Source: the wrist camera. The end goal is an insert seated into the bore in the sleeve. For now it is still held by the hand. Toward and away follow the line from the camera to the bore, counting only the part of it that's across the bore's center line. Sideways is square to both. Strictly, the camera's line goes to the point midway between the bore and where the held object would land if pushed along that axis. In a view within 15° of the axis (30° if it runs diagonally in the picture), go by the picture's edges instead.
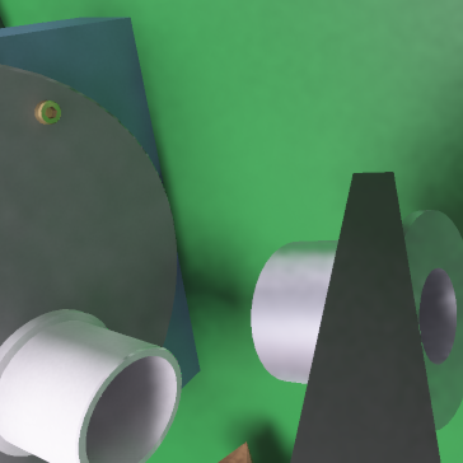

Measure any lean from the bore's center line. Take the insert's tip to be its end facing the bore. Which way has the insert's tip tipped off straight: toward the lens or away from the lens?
Away from the lens, by 11°.
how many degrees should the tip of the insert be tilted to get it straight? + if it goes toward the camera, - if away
+11°
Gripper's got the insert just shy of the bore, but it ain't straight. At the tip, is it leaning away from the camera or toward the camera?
Away
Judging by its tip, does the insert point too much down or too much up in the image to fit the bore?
down
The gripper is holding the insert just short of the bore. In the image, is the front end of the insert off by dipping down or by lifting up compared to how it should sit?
down
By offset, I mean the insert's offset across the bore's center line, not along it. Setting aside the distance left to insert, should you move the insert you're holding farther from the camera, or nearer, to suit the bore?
Farther
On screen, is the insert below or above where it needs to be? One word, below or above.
above
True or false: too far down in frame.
False
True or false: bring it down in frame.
True
